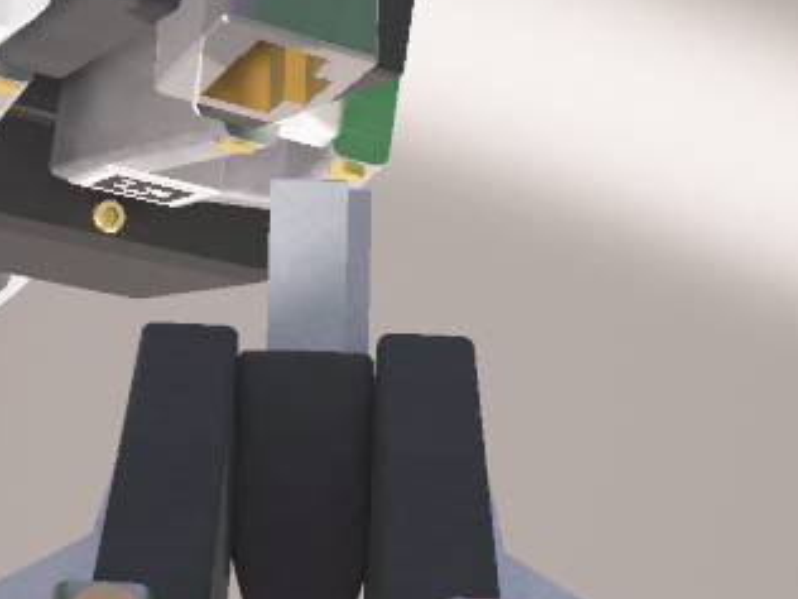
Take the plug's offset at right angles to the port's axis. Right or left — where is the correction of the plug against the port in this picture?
Left
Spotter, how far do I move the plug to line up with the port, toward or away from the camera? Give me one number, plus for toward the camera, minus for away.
+0.7 mm
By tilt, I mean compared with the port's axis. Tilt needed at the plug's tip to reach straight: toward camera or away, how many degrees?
Away, 12°
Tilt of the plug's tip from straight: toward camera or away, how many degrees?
Toward, 12°
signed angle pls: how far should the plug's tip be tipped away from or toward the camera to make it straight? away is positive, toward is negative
+12°
